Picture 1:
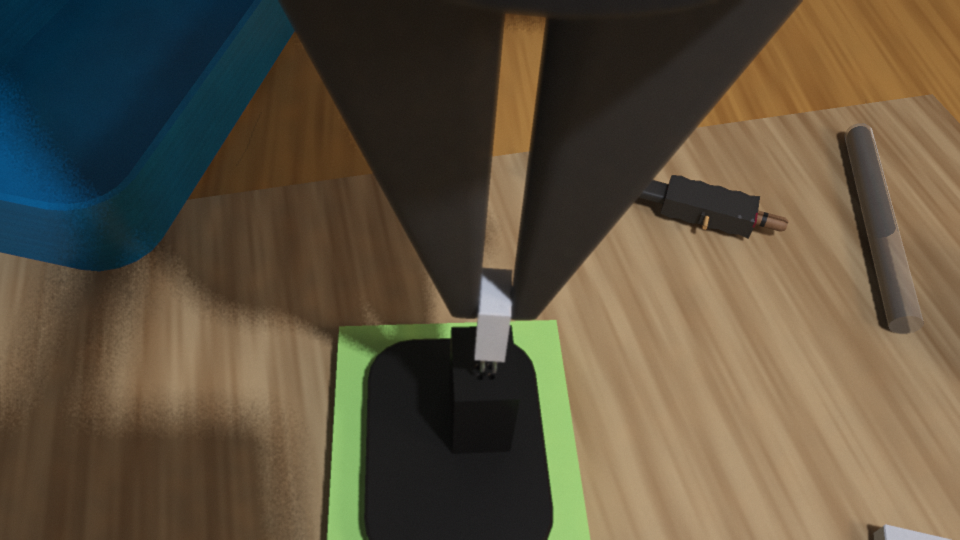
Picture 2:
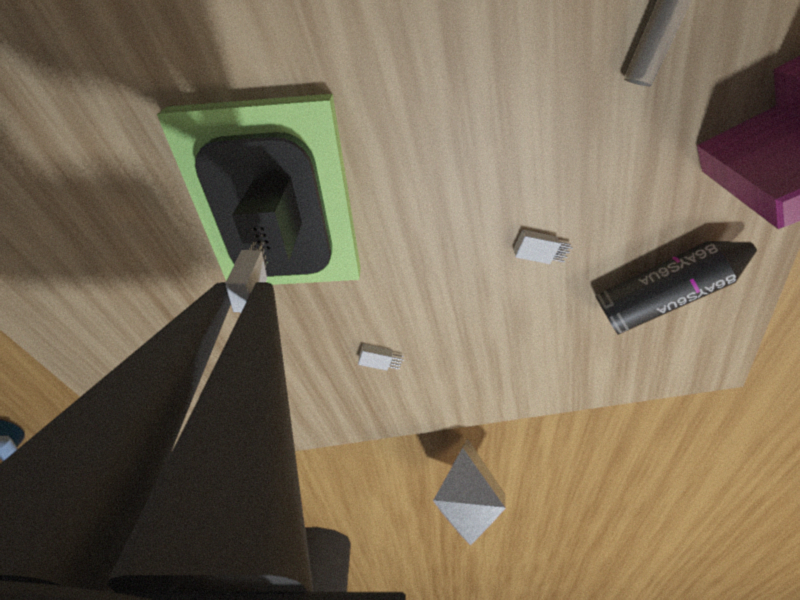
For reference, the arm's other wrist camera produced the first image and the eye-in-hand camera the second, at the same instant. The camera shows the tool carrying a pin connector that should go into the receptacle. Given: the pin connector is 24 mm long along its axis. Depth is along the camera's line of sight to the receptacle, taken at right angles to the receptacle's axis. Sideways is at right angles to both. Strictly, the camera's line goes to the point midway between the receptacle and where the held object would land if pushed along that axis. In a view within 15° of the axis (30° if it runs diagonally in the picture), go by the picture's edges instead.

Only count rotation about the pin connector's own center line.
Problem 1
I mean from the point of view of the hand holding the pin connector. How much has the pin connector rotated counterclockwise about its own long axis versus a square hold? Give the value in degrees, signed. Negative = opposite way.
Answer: -3
